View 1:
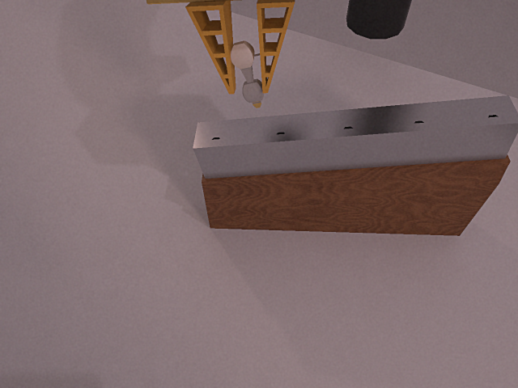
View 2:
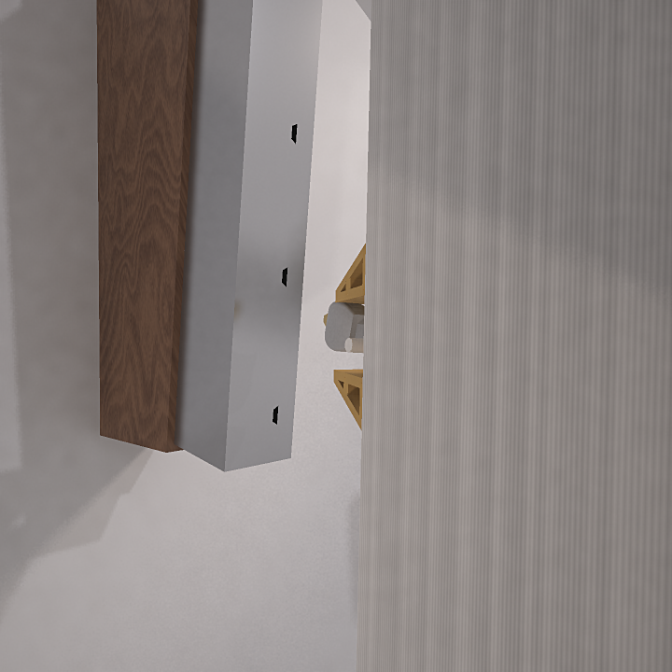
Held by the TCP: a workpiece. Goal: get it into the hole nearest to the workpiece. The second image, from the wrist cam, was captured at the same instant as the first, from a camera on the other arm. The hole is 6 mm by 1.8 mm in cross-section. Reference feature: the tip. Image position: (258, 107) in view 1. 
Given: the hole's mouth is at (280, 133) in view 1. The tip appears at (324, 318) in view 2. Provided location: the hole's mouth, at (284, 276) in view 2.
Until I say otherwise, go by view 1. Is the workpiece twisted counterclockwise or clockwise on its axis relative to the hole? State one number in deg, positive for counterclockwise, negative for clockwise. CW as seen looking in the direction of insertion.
-1
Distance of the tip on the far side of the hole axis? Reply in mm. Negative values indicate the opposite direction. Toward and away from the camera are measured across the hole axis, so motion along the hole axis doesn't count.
3.5
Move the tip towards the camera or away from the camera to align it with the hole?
Towards
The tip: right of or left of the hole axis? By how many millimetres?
Left, 10.8 mm
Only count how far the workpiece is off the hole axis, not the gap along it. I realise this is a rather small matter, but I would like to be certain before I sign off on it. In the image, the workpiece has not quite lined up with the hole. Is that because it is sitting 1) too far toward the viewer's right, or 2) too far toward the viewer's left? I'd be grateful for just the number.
2
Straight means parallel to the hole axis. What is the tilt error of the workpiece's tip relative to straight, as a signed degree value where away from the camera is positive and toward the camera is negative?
-14°
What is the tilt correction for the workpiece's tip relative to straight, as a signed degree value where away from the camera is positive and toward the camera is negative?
+14°
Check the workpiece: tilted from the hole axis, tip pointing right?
Yes
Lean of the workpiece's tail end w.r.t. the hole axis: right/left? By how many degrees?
Left, 5 deg
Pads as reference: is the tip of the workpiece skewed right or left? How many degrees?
Right, 12 deg
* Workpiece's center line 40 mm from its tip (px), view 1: (239, 43)
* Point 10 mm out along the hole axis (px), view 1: (278, 121)
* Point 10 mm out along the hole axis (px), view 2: (306, 277)
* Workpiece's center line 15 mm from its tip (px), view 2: (354, 329)
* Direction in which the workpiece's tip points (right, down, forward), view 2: [-0.50, -0.21, 0.84]
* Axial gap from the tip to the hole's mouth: 21.2 mm
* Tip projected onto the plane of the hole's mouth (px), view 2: (277, 313)
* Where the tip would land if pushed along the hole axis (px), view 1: (263, 132)
